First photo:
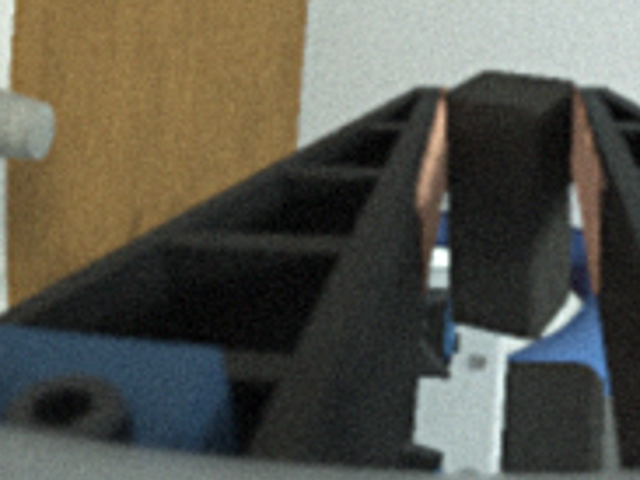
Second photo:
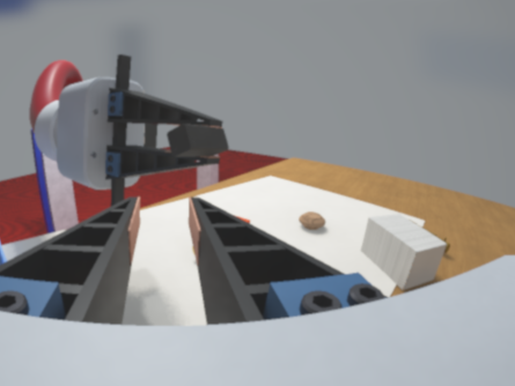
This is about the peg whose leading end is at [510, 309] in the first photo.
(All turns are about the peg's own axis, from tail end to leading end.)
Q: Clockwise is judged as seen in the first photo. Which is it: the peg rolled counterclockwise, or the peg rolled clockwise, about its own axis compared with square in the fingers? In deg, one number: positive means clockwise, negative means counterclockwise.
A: +24
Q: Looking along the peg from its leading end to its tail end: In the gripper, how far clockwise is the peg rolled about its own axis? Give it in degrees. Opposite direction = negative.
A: -24
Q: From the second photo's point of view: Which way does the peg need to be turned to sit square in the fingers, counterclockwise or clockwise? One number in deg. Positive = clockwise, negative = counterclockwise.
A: +24
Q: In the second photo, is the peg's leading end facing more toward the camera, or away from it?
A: toward
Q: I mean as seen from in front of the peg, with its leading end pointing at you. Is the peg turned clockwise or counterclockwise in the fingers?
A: counterclockwise
